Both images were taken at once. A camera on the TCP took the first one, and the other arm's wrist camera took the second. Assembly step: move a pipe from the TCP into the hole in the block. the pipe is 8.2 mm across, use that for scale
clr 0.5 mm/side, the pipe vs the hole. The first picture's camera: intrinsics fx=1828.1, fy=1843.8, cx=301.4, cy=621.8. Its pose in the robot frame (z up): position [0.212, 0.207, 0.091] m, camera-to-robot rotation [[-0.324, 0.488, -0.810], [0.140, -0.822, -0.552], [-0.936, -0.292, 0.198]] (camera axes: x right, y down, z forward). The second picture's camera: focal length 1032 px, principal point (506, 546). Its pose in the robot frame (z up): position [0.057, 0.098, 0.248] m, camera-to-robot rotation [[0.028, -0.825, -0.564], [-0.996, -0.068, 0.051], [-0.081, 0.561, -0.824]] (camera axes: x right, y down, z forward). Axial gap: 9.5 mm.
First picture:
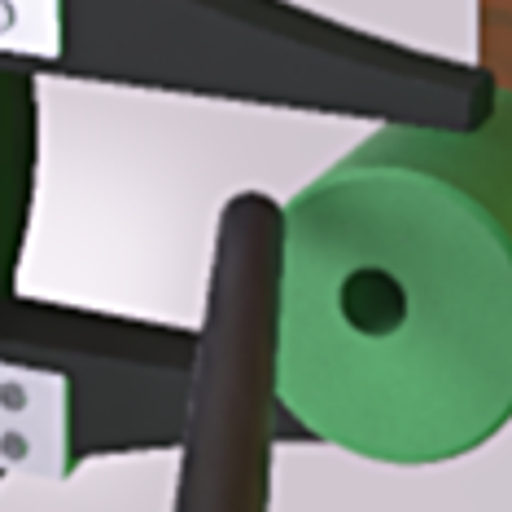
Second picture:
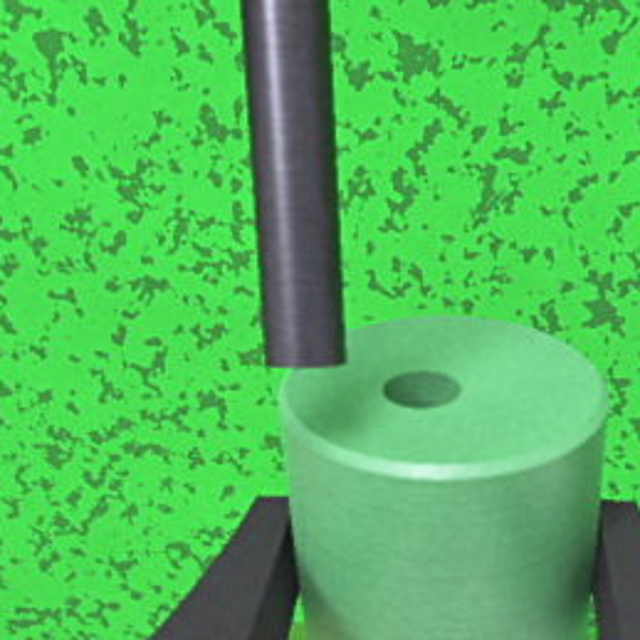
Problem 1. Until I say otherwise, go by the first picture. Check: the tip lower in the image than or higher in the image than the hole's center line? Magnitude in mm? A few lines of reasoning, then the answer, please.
Tip at (252, 224), hole at (372, 302)
Gap along the axis ≈ 9.5 mm
Pushed straight in, it lands at (281, 200)
Its miss has a component of 89.2 px up in the image
Scale that way ≈ 7.8 px/mm
Offset = 89.2 / 7.8 = 11.4 mm
Final answer: Higher, 11.4 mm
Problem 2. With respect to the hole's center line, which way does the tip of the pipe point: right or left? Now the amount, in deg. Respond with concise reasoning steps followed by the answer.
Tip at (252, 224)
50 mm back along its center line: (234, 392)
If it were straight, that would be at (55, 380)
The difference has a component of 166.3 px right
At about 9.45 px/mm, that's 166.3 / 9.45 = 17.6 mm
Its tail end leans asin(17.6 / 50) = 21° that way, so its tip points left
Final answer: Left, 21°
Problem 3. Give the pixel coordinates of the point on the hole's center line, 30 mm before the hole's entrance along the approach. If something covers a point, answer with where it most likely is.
(284, 393)
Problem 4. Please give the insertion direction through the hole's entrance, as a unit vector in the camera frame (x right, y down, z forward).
[0.36, -0.48, 0.80]
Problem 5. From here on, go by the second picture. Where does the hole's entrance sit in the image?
(422, 389)
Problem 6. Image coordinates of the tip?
(306, 364)
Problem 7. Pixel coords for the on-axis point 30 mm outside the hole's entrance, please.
(414, 118)
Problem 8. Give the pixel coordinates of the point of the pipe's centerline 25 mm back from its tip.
(290, 95)
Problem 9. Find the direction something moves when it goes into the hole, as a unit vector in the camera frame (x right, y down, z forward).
[-0.02, 0.80, 0.60]
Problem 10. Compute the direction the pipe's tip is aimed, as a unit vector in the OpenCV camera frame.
[0.00, 0.96, 0.28]
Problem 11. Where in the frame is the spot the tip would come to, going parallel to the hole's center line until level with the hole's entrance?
(314, 445)
